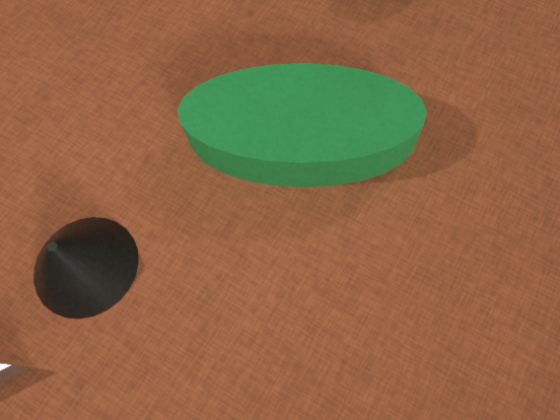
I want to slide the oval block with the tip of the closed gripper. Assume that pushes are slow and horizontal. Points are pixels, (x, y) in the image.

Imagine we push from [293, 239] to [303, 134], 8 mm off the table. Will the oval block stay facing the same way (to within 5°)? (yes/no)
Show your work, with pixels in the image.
In the image, it goes mostly up.
The center of mass is at [302, 126]. Projected to the push's height, it's at [302, 134].
The push's line passes through the center of mass.
Pushing up, through the center of mass, slides it with almost no turn.
Answer: yes
